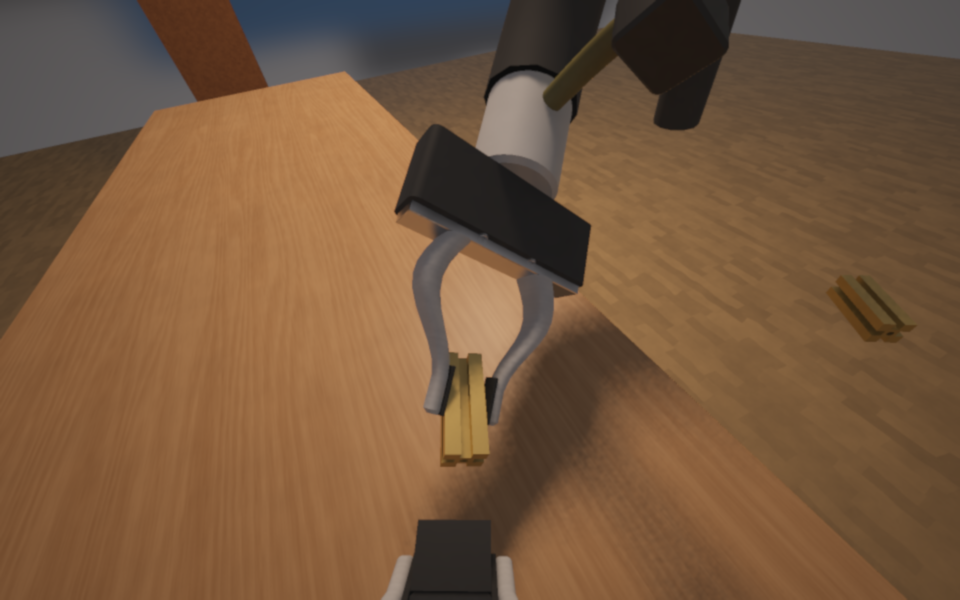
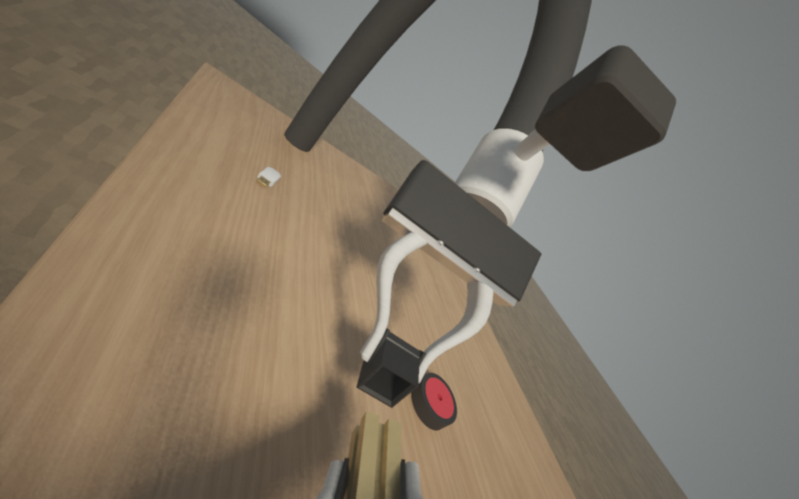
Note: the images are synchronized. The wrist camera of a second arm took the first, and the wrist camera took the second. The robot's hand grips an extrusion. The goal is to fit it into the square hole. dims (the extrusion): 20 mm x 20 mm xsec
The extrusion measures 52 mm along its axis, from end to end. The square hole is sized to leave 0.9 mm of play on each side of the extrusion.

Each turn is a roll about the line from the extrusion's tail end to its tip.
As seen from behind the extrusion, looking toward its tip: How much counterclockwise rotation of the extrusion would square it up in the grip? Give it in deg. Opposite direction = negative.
25

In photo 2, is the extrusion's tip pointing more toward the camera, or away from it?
Away
